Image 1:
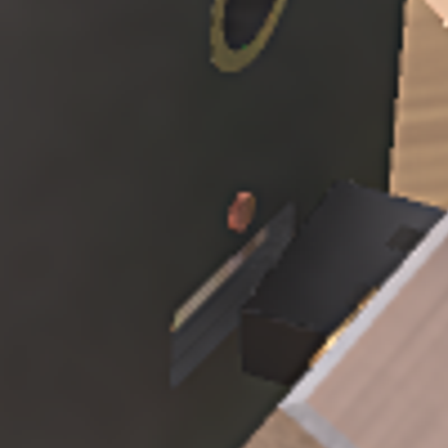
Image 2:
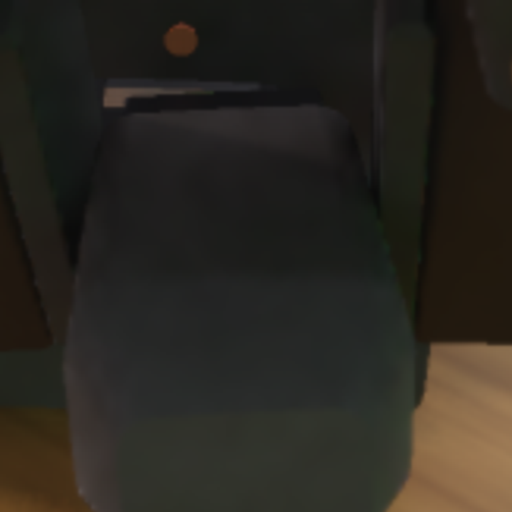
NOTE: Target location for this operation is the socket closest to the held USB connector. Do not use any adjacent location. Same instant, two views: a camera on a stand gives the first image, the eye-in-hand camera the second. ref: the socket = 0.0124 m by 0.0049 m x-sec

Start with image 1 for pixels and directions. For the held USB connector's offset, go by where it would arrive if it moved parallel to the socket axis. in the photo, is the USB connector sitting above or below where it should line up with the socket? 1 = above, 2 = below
1

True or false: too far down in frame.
False

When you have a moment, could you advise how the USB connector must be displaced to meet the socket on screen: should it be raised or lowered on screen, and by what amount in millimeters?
Lowered, 2.0 mm

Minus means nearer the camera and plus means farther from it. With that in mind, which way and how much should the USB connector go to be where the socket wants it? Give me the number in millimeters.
-2.1 mm

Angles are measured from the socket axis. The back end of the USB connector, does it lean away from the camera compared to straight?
Yes

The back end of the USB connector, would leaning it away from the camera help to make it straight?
No

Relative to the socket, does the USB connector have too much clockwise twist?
No.

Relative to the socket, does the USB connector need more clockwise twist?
Yes.

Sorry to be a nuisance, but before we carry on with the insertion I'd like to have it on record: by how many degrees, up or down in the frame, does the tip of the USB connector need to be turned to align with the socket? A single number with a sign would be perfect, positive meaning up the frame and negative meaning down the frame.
+4°

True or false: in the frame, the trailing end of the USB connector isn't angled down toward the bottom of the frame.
True

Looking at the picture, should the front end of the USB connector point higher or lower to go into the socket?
higher
